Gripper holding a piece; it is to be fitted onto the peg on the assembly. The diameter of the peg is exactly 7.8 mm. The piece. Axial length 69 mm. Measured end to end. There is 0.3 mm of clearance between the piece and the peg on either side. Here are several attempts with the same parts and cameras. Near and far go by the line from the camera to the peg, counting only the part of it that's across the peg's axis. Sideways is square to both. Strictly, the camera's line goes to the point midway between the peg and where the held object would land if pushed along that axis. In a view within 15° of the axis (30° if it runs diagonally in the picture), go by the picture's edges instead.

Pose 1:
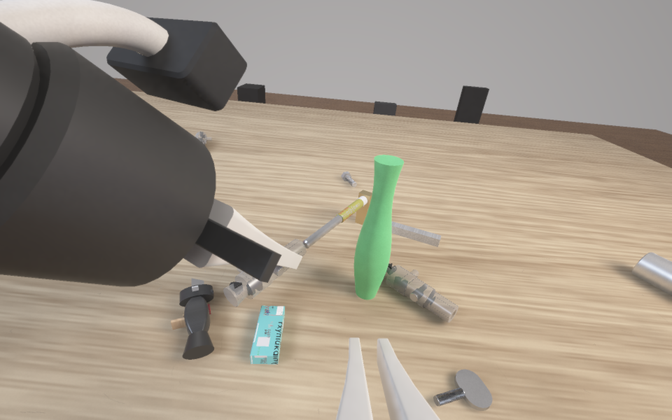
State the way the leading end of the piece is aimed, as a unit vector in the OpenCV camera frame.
[0.61, -0.42, 0.68]

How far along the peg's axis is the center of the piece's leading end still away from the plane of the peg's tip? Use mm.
6.1 mm

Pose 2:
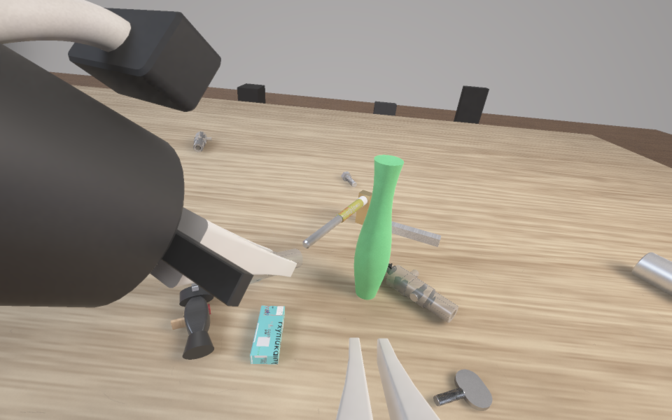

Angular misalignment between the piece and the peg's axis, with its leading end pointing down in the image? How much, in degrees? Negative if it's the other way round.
19

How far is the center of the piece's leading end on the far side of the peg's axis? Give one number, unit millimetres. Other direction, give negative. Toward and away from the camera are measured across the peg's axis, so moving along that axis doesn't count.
-3.4

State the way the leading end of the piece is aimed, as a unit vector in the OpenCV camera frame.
[0.65, -0.06, 0.75]

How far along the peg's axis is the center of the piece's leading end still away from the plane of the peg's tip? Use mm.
18.0 mm

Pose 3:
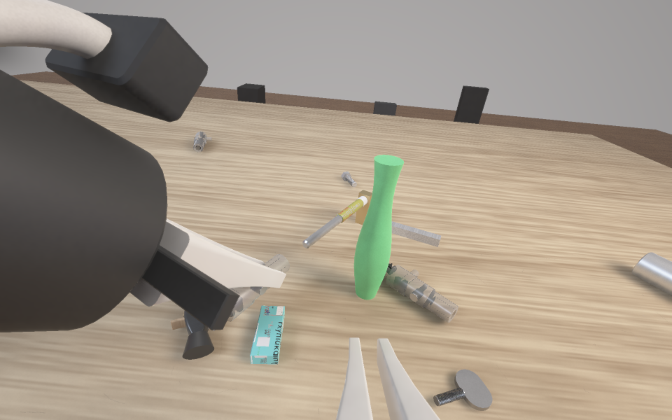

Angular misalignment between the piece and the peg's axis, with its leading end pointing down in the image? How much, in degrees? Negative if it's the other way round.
0

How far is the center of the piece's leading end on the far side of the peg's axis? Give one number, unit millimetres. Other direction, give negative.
0.0

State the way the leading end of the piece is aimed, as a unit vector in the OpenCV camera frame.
[0.53, -0.38, 0.75]

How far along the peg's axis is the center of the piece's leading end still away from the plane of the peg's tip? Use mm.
28.9 mm

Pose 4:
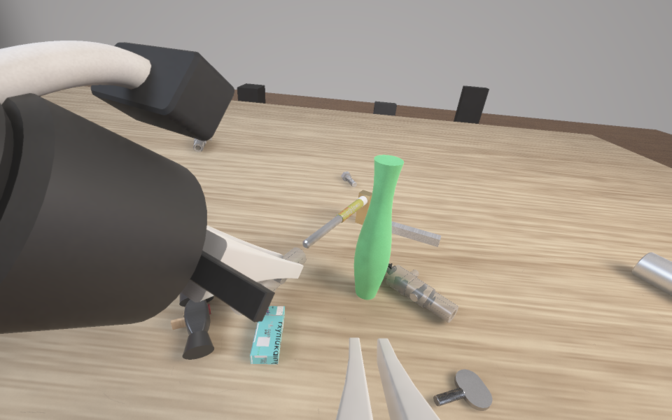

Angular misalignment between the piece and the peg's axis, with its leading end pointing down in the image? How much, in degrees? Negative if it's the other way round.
0

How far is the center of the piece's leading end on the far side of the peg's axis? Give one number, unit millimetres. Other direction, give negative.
4.8

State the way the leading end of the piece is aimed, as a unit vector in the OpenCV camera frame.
[0.53, -0.38, 0.75]

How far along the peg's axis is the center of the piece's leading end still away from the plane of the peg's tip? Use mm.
7.8 mm

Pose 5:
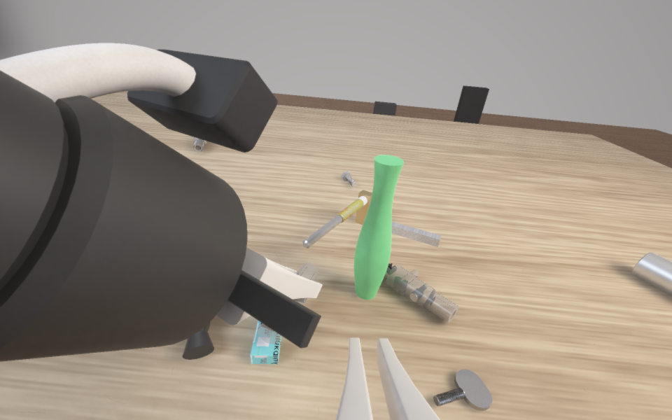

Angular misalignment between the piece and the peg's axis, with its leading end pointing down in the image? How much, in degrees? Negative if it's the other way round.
-10

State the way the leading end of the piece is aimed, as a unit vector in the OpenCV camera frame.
[0.31, -0.42, 0.85]

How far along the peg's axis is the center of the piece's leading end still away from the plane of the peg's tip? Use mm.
12.3 mm

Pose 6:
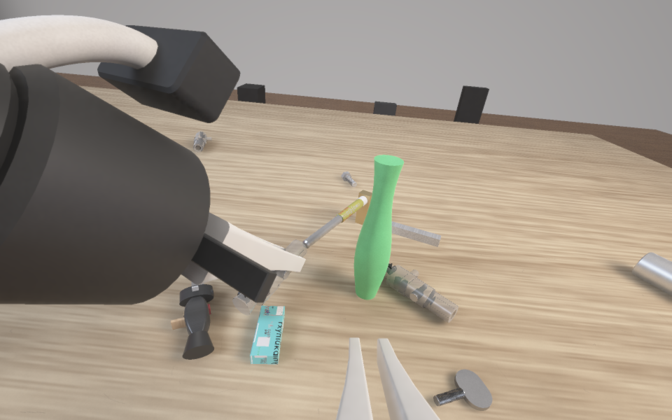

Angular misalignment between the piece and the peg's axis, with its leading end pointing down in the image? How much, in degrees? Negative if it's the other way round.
-7

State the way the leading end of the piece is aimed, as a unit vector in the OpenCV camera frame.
[0.49, -0.49, 0.72]

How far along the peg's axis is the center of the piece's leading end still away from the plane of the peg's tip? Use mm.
6.2 mm

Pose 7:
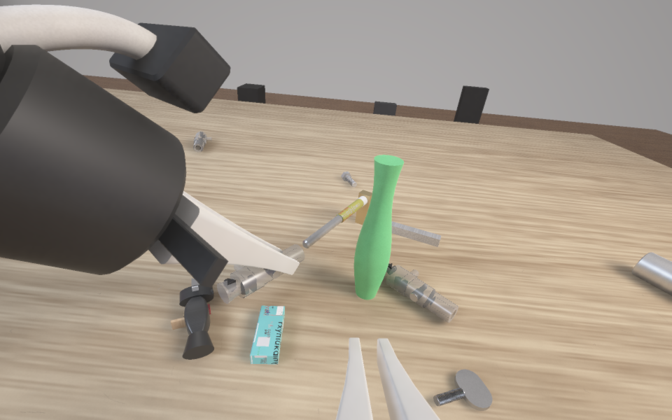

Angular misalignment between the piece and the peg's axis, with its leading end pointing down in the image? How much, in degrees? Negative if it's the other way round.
8

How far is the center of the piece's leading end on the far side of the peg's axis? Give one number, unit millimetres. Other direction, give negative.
2.0

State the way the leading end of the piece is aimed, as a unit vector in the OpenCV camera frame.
[0.67, -0.32, 0.67]

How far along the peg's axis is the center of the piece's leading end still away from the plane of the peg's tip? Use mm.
8.6 mm

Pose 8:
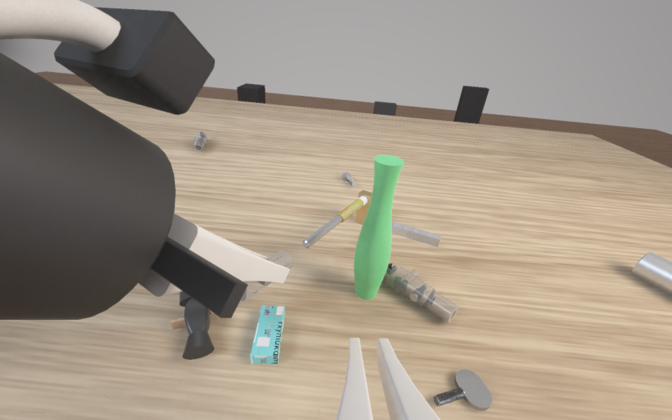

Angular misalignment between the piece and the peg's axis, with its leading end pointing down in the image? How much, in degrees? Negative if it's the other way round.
5

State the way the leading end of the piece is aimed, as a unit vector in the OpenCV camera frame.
[0.51, -0.24, 0.83]

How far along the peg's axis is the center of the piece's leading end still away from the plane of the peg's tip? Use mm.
25.1 mm
